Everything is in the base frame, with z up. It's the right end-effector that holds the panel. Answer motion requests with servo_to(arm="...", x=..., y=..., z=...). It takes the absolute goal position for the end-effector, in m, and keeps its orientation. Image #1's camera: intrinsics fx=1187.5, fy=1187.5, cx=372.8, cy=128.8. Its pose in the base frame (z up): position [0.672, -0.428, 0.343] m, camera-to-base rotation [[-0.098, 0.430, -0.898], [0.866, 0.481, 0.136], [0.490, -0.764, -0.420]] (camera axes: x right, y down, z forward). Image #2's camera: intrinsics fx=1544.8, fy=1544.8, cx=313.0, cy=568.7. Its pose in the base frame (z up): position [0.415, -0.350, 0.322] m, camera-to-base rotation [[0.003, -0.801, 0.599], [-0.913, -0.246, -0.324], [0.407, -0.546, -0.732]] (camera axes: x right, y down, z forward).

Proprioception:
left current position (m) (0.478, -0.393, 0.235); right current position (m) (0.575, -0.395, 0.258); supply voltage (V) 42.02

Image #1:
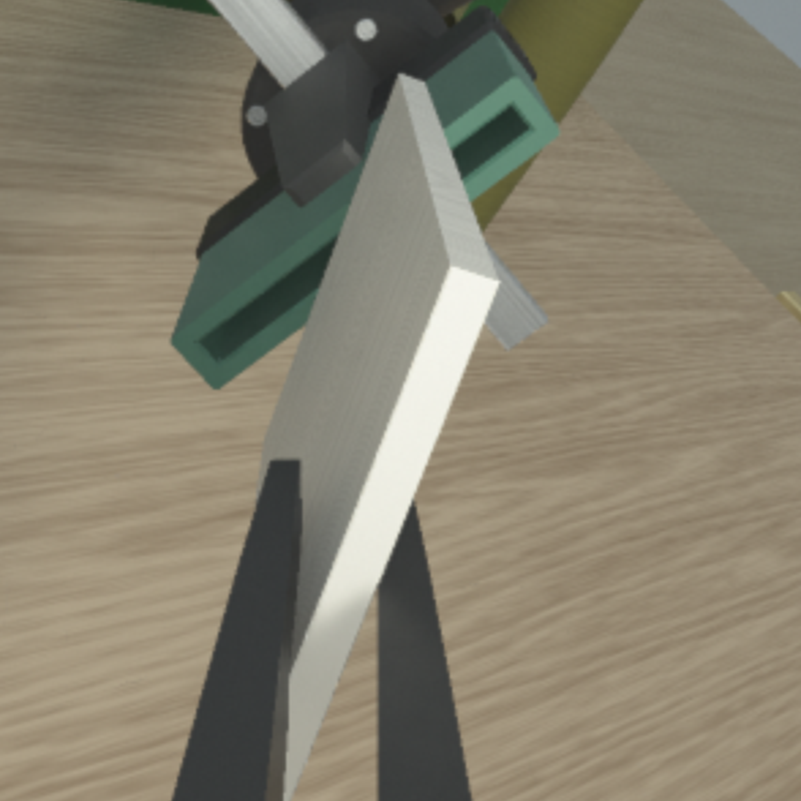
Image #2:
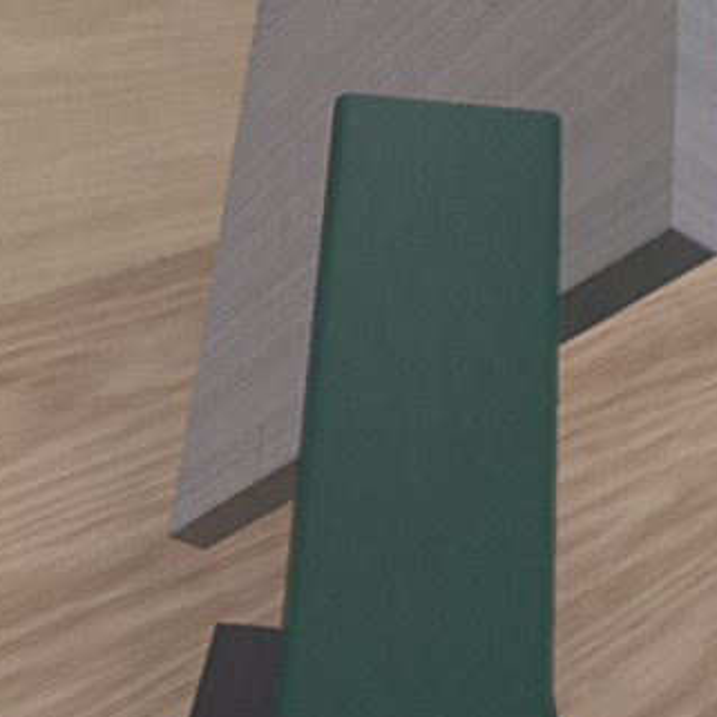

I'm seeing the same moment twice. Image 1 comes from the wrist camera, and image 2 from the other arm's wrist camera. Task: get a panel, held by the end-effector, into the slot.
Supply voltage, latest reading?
42.02 V

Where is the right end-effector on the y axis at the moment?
-0.395
